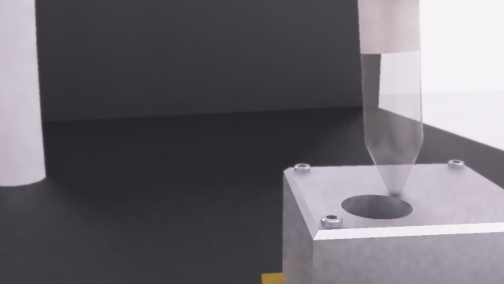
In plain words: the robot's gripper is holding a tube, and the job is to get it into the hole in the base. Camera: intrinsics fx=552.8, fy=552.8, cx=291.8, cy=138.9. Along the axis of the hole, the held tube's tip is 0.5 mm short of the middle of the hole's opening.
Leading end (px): [395, 191]
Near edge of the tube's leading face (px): [395, 193]
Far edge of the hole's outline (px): [377, 195]
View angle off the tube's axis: 72°
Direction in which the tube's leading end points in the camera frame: [0.07, 0.98, 0.21]
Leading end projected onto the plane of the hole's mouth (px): [395, 193]
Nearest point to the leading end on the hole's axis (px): [376, 204]
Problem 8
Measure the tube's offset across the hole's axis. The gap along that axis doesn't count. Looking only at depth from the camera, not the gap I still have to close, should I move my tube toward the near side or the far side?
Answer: Toward the near side.
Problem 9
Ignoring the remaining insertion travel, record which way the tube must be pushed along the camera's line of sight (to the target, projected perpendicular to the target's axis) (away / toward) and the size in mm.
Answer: Toward, 12.4 mm
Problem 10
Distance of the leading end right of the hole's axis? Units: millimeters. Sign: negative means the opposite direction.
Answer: 4.9
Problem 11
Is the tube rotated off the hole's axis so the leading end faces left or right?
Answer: Right
